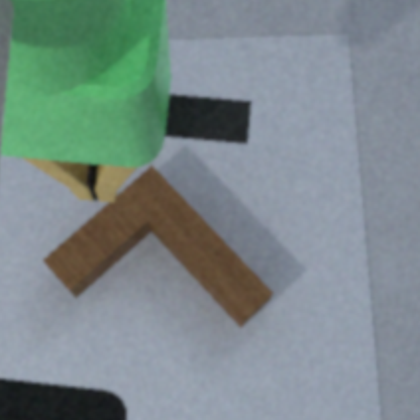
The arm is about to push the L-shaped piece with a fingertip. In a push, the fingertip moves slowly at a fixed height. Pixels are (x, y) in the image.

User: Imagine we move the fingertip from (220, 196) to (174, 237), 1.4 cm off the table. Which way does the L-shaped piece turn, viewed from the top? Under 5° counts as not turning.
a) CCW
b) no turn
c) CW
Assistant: b
